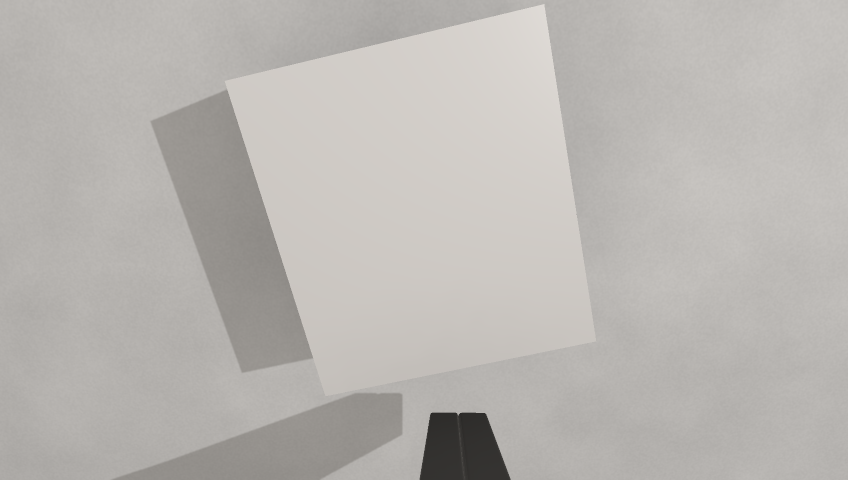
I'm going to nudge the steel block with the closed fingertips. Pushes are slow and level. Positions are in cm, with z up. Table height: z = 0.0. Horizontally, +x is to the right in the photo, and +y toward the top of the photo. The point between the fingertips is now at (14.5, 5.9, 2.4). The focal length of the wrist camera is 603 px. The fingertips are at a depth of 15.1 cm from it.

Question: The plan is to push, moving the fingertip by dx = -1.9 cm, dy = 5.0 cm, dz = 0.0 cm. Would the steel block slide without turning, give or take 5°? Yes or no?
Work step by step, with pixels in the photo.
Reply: The push goes from (457, 433) to (376, 244).
In the photo, it goes mostly up.
The center of mass is at (423, 199). Projected to the push's height, it's at (423, 207).
The push's line passes left of the center of mass.
Pushing up, left of the center of mass, turns it clockwise.
Answer: No

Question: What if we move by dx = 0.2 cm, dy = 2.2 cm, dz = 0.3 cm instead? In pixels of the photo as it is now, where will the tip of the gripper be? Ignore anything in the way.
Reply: (466, 361)

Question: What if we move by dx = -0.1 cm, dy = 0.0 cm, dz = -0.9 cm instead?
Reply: (453, 411)
